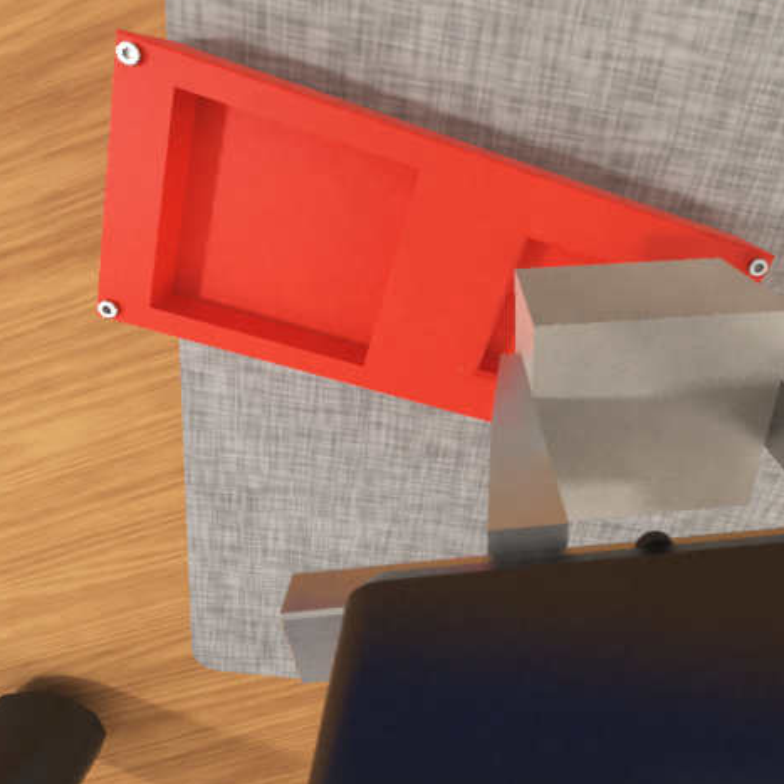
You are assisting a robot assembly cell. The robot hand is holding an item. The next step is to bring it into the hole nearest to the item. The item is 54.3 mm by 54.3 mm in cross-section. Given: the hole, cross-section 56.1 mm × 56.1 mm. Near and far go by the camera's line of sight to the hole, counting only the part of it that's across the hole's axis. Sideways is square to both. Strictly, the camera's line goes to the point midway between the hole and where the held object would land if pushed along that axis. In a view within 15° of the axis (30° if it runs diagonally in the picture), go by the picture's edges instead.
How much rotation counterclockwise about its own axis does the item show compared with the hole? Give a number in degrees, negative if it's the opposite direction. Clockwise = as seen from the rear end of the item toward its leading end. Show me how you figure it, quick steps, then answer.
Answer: Across its leading end, its midline runs from [515, 358] to [704, 346]
Matched to the hole, that would run from [521, 328] to [694, 374]
So it's rolled about 20° counterclockwise
=> 20
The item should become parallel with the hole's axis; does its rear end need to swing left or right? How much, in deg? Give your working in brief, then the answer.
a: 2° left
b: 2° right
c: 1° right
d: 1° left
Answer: Leading end at [611, 352]
20 mm back along its center line: [638, 399]
If it were straight, that would be at [634, 396]
The difference has a component of 2.9 px right
At about 4.23 px/mm, that's 2.9 / 4.23 = 0.7 mm
Its rear end leans asin(0.7 / 20) = 2° that way, so its leading end points left
=> a
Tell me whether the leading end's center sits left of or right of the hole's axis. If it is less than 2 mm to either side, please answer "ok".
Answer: Right
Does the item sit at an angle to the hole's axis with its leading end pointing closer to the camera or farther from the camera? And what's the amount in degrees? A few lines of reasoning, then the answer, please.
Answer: If it were straight, the item would be seen about 34° from end-on
It's seen about 38° from end-on
Its rear end leans 38 - 34 = 4° farther from the camera, so its leading end points closer to the camera
=> 4° closer
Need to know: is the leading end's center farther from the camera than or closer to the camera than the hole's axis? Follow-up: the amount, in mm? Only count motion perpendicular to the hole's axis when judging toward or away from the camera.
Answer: 11.1 mm closer
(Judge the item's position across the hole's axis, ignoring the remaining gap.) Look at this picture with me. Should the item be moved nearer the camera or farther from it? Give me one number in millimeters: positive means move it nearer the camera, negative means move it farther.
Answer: -11.1 mm
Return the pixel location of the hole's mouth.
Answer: [573, 330]
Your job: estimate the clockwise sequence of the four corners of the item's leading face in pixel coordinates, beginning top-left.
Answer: [514, 268], [719, 257], [691, 421], [515, 435]
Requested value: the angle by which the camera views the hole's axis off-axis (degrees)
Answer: 30
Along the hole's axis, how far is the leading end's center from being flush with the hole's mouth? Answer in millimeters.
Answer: 38.3 mm
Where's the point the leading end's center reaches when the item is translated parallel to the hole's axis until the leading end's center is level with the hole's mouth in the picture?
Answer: [582, 297]
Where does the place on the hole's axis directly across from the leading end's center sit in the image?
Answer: [598, 393]
